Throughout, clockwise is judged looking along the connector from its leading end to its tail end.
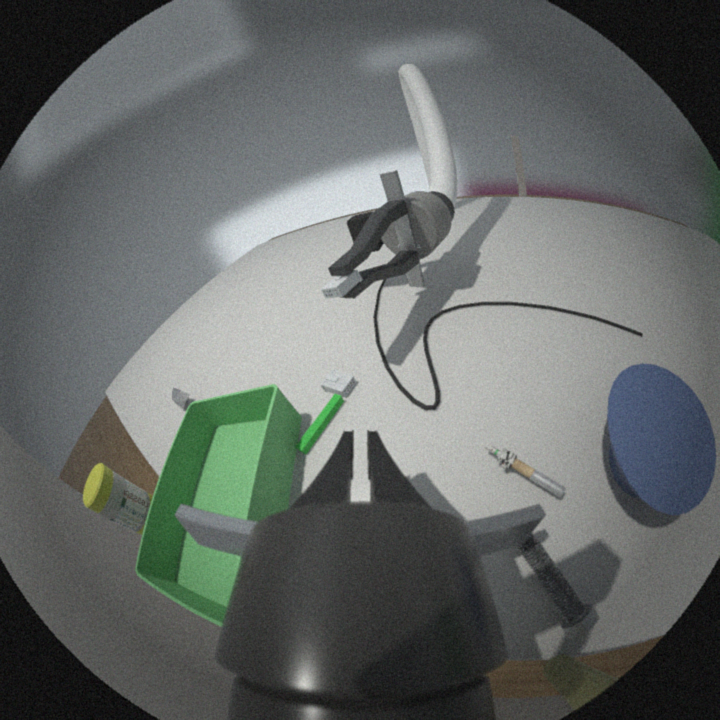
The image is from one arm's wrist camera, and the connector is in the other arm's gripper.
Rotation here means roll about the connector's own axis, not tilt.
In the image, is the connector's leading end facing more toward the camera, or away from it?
toward

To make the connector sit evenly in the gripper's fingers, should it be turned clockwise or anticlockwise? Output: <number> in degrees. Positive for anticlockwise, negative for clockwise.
-8.5
